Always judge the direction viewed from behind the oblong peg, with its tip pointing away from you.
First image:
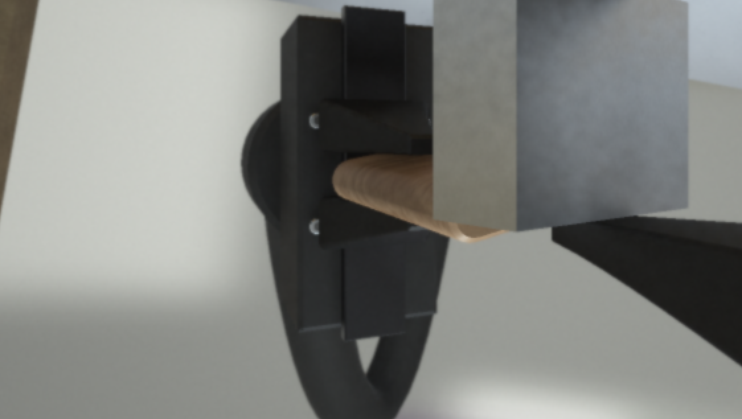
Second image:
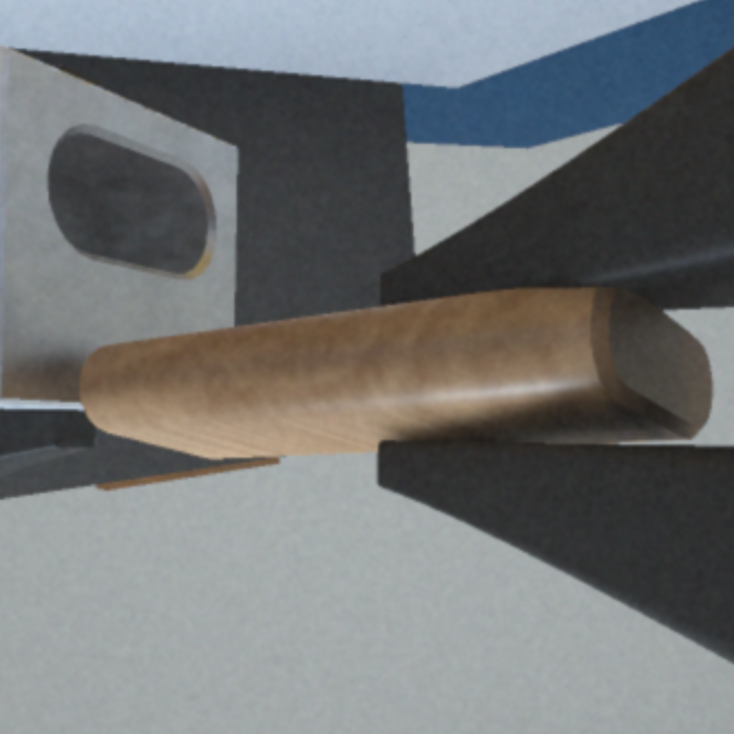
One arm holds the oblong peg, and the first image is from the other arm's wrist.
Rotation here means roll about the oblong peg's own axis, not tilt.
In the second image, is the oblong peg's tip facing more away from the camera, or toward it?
away

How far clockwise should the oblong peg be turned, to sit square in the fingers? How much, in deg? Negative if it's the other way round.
-11
